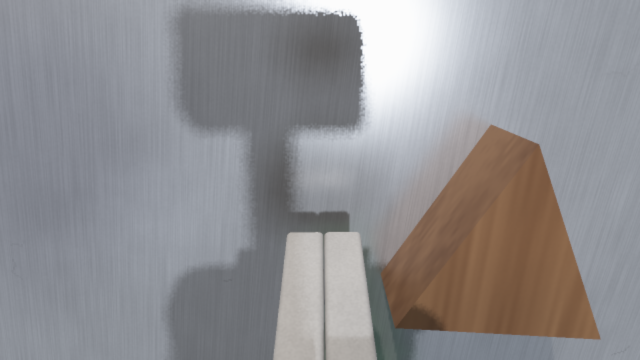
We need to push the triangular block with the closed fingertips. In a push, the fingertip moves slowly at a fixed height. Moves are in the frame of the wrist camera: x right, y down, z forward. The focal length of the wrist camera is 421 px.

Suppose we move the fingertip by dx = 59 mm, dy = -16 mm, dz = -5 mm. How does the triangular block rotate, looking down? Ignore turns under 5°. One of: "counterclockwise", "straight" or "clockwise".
clockwise
